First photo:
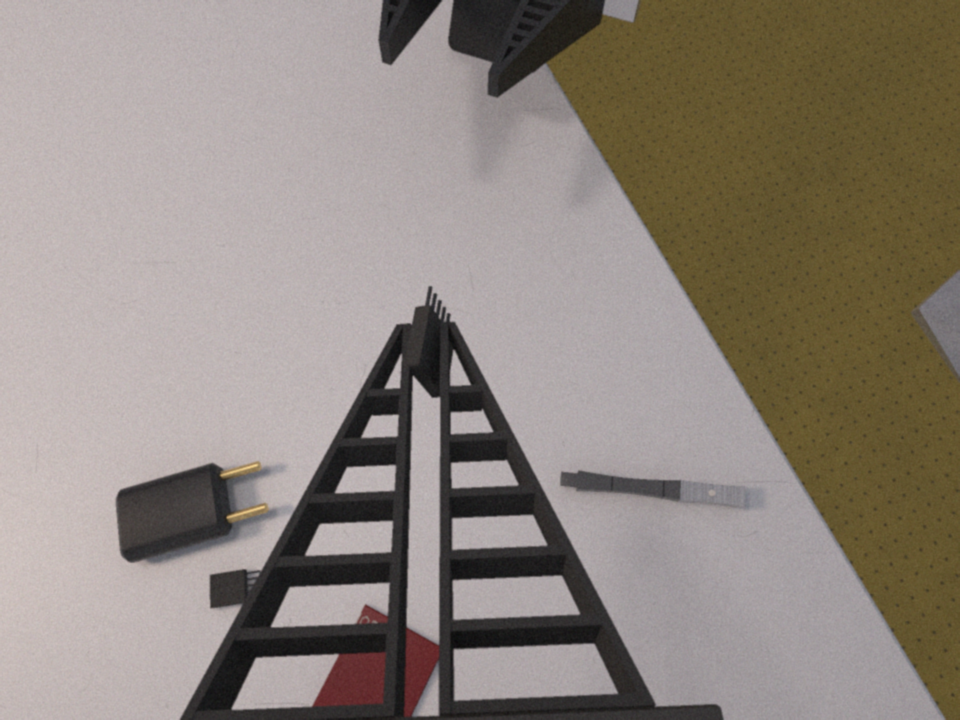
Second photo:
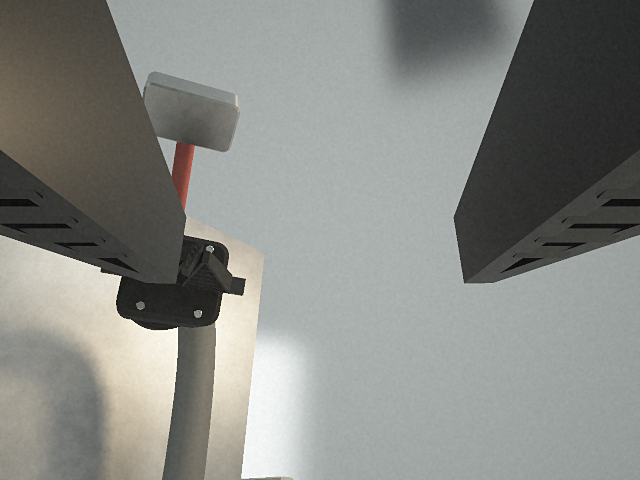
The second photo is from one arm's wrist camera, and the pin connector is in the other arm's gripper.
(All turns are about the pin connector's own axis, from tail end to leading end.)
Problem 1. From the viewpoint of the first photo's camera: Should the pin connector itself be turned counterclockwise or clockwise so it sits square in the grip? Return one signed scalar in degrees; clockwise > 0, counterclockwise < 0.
+19.8
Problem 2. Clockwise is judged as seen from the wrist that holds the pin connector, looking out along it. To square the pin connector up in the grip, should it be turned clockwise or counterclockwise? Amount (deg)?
19.8° clockwise
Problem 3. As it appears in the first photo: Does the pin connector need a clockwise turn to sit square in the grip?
yes
